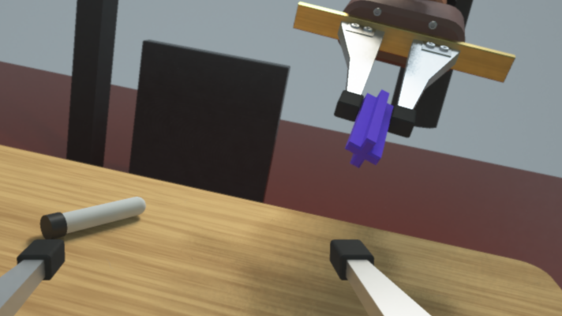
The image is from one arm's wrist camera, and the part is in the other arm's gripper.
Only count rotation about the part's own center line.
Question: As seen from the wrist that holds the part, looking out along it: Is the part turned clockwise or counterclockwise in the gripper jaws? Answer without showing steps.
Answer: counterclockwise

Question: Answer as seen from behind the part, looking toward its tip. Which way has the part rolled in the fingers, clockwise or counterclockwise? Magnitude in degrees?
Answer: 12.5 degrees counterclockwise
